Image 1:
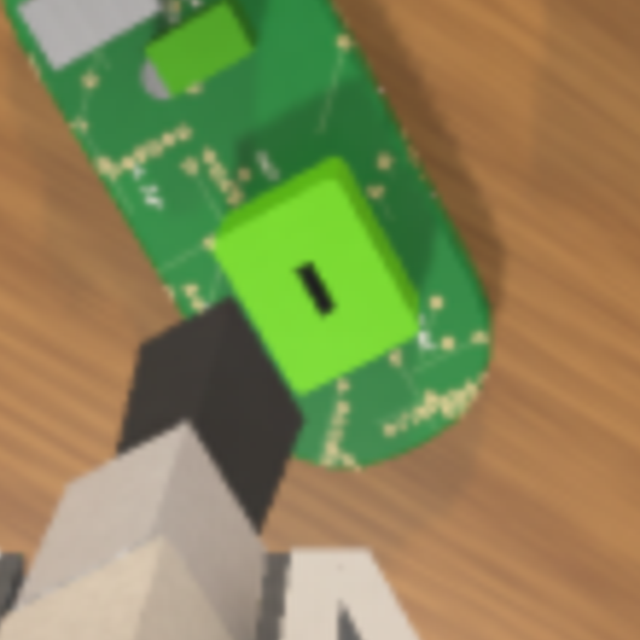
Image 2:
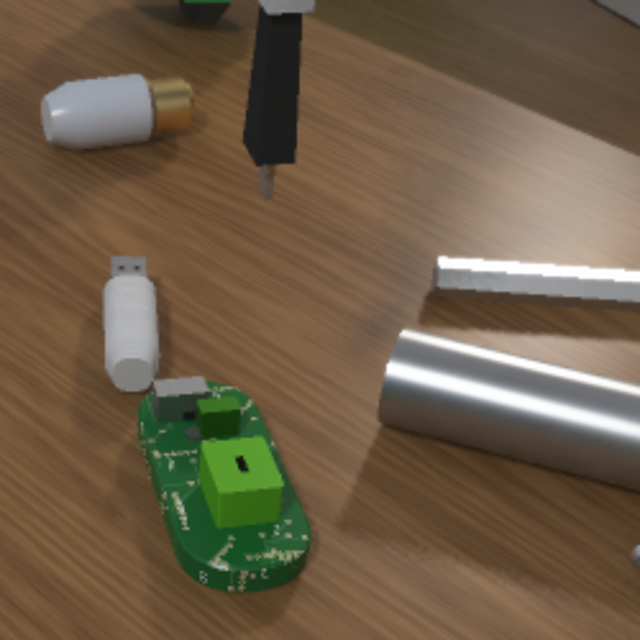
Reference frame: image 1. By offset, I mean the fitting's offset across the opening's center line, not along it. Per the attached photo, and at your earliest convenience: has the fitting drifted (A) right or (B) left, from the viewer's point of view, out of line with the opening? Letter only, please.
B

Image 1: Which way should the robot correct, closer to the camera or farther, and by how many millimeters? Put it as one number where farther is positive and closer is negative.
+10 mm

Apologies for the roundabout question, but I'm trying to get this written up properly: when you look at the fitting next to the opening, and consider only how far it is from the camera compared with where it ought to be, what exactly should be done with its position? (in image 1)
Move it farther from the camera
